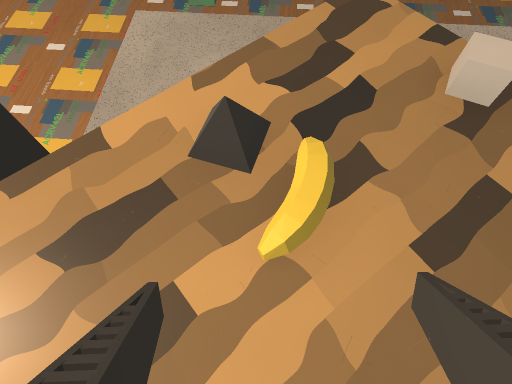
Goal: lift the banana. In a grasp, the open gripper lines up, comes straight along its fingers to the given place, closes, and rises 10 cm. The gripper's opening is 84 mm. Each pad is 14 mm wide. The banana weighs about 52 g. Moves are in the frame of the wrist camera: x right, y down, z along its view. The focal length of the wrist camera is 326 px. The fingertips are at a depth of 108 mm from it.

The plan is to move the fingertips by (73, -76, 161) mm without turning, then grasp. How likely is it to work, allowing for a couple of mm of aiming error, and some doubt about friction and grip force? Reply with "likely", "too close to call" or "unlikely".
unlikely

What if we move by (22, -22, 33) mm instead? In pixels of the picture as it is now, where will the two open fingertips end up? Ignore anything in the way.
(234, 223) and (428, 216)

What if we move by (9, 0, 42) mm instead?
(206, 269) and (388, 262)

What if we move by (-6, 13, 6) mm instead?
(149, 330) and (389, 321)
